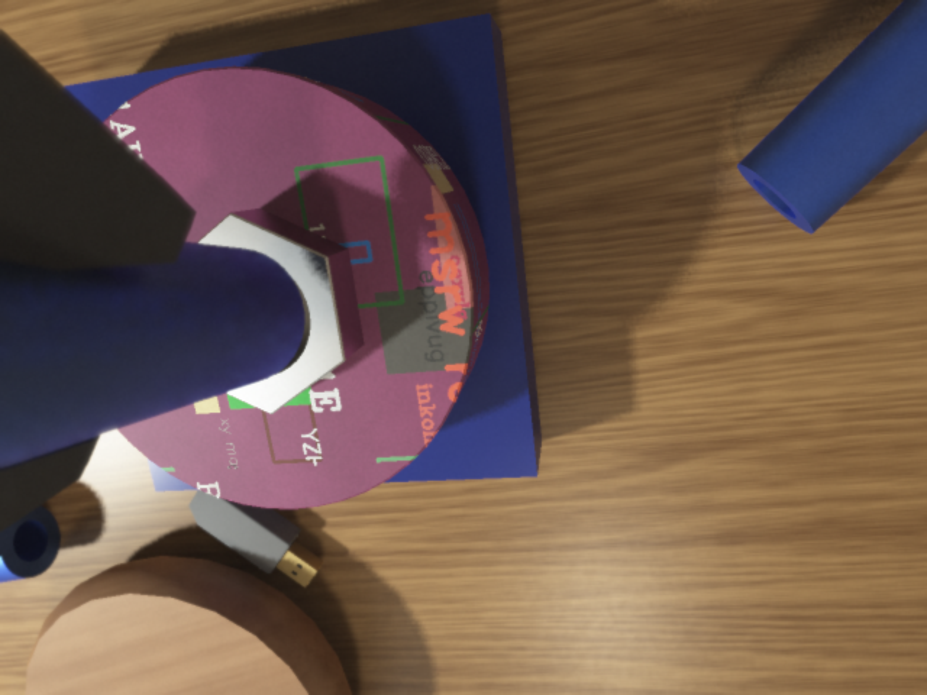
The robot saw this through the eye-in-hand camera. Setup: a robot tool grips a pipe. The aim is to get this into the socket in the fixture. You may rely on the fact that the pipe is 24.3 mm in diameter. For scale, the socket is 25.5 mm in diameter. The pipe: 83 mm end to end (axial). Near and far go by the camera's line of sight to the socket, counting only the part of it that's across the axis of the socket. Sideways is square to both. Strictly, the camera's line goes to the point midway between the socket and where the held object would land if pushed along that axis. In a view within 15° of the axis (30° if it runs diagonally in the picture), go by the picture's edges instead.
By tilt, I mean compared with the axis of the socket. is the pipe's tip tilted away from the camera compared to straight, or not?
yes
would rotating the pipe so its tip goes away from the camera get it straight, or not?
no
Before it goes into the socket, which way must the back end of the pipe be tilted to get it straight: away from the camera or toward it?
The back end must be tilted 6° away from the camera.
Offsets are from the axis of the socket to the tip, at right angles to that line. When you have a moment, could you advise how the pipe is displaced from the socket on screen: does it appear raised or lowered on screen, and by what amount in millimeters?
Raised, 1 mm
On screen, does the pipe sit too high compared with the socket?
Yes
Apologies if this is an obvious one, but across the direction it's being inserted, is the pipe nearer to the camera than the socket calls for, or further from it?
nearer
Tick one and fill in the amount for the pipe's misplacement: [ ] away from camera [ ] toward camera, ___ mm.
Toward camera, 7 mm
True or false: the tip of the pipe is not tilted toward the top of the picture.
True
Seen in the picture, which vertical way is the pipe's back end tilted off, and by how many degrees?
Up, 8°
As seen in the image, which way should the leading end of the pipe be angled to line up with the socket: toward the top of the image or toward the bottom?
top
